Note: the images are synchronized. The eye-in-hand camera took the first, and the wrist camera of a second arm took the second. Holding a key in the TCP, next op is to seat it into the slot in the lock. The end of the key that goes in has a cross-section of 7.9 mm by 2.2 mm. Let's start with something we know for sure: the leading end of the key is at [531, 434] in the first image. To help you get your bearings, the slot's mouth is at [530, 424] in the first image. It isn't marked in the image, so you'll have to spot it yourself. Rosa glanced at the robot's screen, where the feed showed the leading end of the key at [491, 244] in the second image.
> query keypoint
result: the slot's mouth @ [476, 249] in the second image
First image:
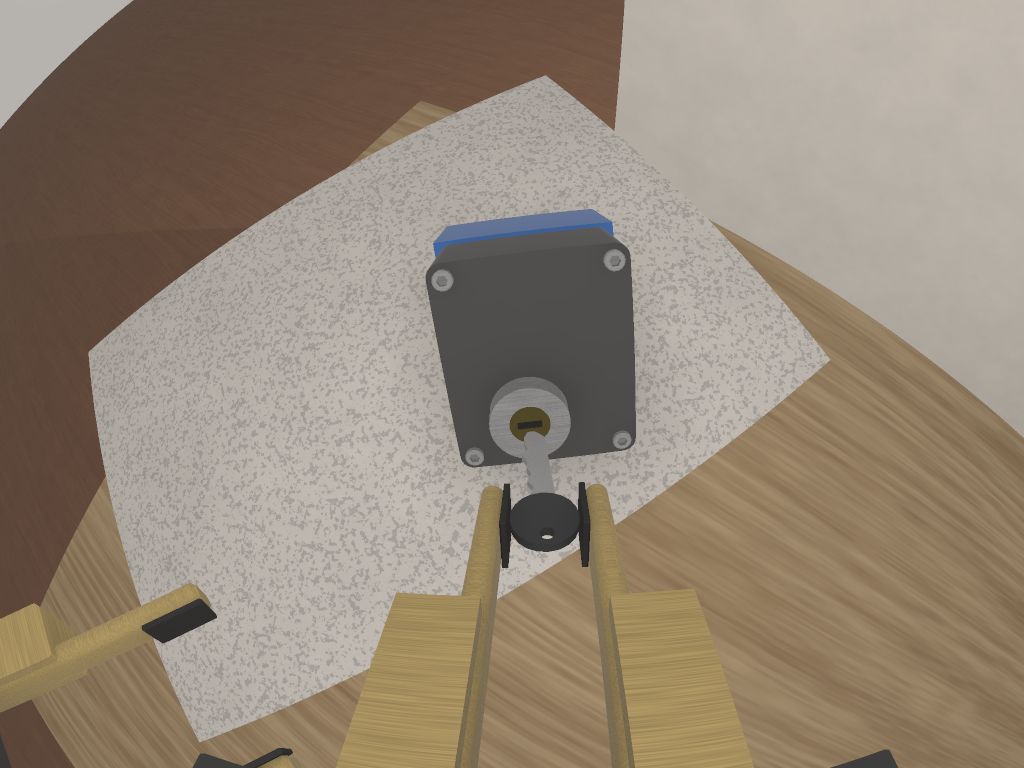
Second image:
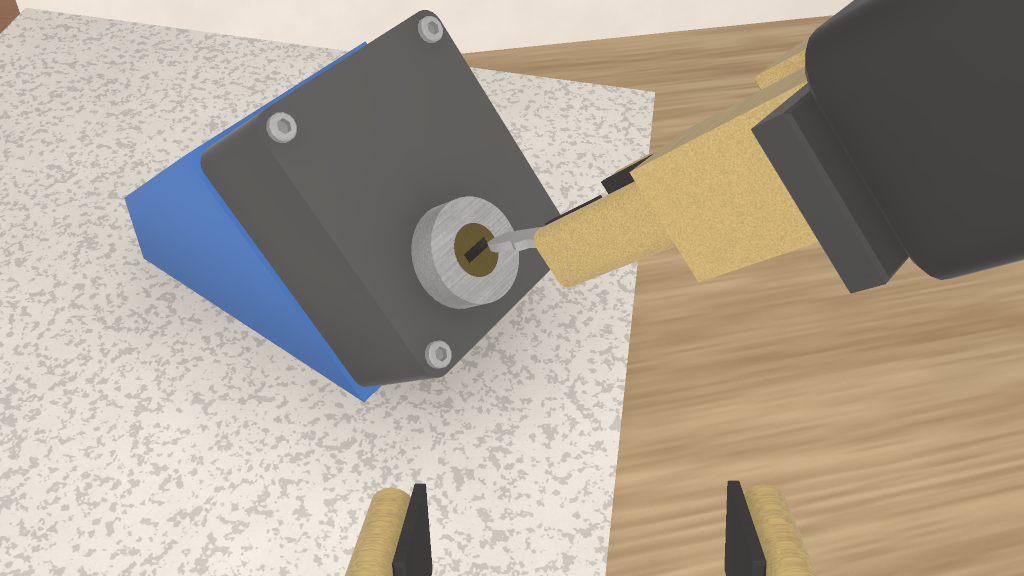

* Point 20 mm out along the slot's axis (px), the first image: [532, 458]
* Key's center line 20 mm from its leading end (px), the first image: [537, 476]
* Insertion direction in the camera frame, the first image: [-0.01, -0.43, 0.90]
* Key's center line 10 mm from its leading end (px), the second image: [520, 240]
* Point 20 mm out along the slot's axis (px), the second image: [526, 234]
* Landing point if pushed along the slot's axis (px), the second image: [476, 249]
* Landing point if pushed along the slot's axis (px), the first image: [530, 424]
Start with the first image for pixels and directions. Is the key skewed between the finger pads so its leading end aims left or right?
Left
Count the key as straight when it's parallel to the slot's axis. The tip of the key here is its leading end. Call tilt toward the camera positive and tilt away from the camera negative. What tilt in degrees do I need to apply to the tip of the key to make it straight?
-7°
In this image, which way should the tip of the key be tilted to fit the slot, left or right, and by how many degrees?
Right, 3 degrees
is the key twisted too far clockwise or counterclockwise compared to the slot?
clockwise
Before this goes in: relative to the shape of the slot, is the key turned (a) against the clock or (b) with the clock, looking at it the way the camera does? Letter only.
b
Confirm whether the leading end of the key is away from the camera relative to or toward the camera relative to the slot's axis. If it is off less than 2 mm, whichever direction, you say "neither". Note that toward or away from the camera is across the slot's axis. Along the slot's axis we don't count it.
neither
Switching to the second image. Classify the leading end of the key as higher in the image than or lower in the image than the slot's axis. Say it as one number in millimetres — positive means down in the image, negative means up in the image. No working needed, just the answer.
0
